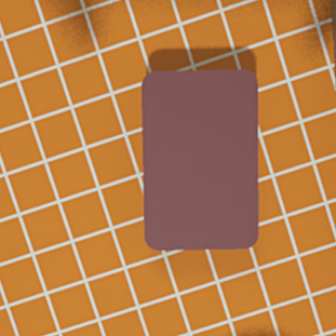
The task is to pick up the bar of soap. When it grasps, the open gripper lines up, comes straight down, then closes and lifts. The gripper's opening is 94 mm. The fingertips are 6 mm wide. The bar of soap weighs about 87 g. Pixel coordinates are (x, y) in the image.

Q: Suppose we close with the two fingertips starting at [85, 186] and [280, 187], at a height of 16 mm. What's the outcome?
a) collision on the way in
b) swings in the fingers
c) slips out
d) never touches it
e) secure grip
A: e
